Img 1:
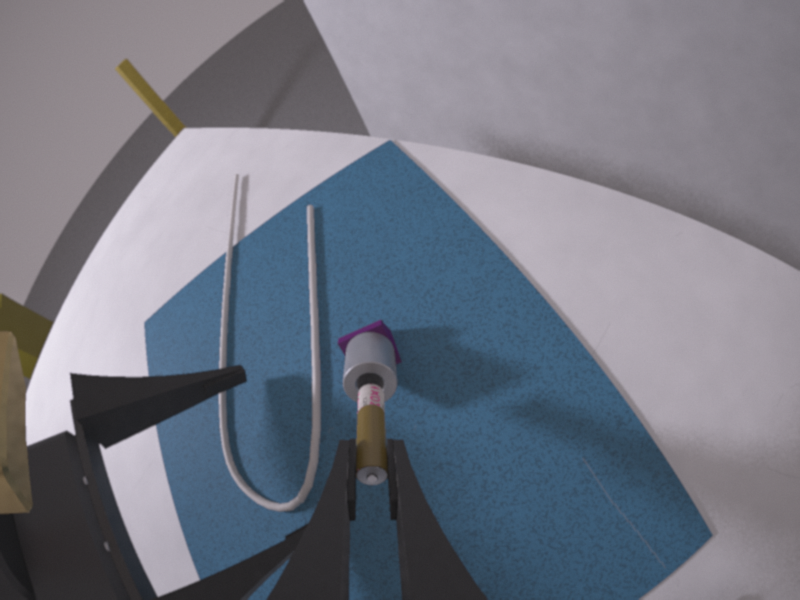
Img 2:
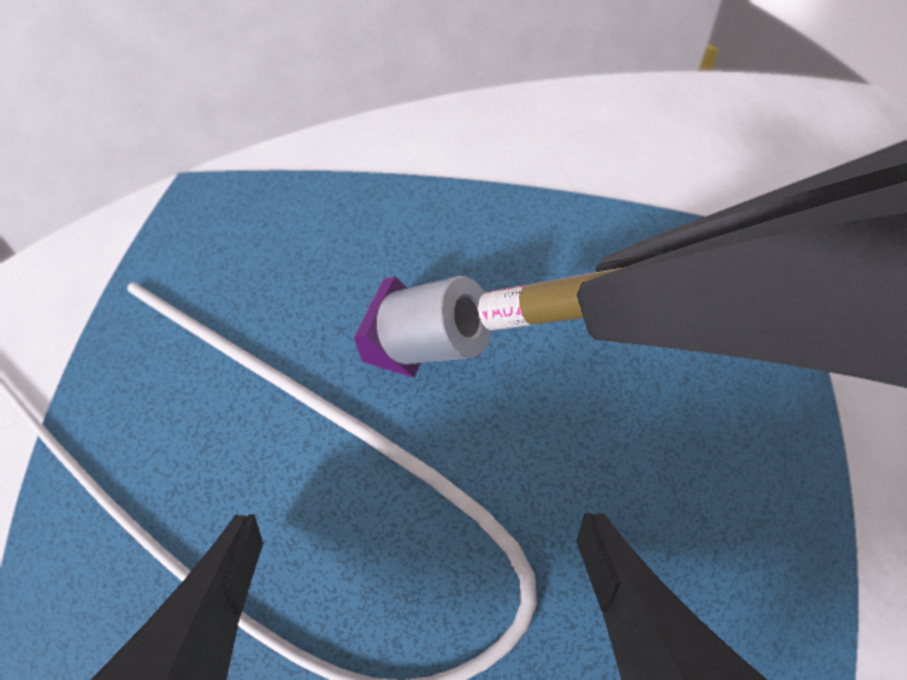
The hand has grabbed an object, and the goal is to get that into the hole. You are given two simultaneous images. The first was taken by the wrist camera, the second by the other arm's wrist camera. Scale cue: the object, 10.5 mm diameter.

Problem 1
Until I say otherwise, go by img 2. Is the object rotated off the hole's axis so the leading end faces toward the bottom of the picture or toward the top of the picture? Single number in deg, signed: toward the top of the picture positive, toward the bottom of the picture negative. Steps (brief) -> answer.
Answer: Leading end at [488, 311]
20 mm back along its center line: [552, 301]
If it were straight, that would be at [552, 301]
The difference has a component of 0.1 px toward the bottom of the picture
At about 3.97 px/mm, that's 0.1 / 3.97 = 0.0 mm
Its rear end leans asin(0.0 / 20) = 0° that way
Answer: 0
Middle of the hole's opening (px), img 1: [370, 384]
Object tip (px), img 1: [371, 393]
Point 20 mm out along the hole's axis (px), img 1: [370, 415]
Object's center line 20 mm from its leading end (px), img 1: [371, 426]
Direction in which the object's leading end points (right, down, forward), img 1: [-0.06, -0.38, 0.92]
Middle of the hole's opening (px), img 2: [469, 316]
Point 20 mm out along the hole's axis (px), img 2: [529, 307]
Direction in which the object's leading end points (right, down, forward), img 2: [-0.76, 0.09, 0.64]
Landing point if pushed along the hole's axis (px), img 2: [469, 314]
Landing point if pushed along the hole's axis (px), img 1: [371, 384]
